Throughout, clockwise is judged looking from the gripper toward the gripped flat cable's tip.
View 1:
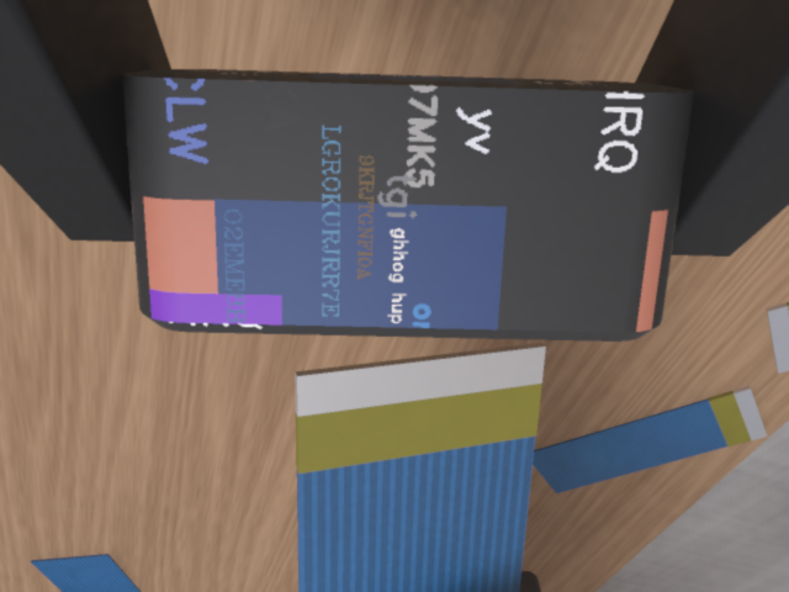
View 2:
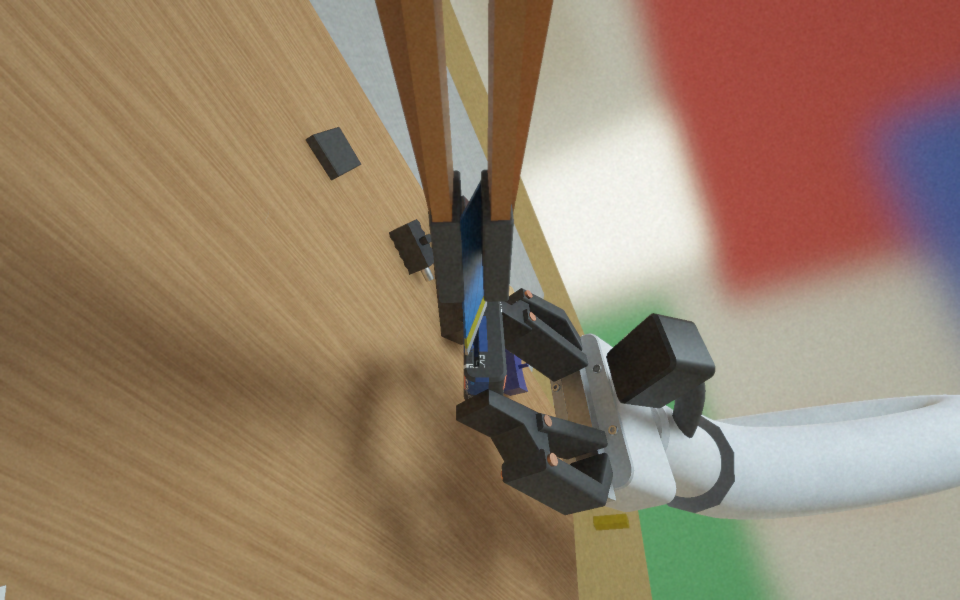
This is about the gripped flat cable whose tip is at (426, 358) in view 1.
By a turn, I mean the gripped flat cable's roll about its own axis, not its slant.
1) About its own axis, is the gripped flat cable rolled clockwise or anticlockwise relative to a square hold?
clockwise
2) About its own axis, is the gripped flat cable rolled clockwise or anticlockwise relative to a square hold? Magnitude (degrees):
18° clockwise
